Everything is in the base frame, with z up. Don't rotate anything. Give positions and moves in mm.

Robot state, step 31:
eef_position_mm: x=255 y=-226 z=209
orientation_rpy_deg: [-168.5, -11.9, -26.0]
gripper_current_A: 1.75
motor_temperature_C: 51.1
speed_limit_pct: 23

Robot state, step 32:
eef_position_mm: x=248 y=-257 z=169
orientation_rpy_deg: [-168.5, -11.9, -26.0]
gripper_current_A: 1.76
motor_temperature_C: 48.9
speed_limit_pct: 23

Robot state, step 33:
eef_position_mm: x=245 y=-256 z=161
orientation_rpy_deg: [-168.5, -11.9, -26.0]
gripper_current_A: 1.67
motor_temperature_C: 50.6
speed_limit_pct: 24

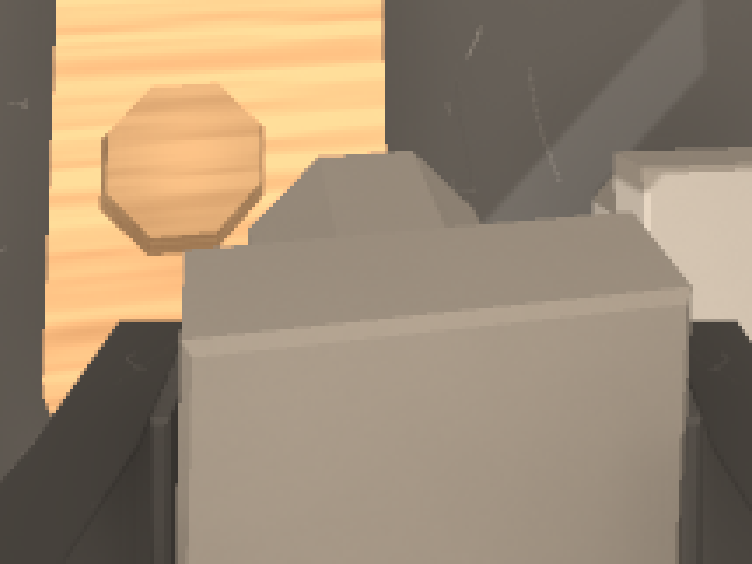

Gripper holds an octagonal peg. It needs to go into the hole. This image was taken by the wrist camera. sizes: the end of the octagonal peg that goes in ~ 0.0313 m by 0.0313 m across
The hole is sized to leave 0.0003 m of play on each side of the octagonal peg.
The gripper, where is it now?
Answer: x=245 y=-256 z=161
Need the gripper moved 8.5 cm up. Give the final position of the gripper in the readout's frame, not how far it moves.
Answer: x=245 y=-256 z=246
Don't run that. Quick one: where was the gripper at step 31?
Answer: x=255 y=-226 z=209
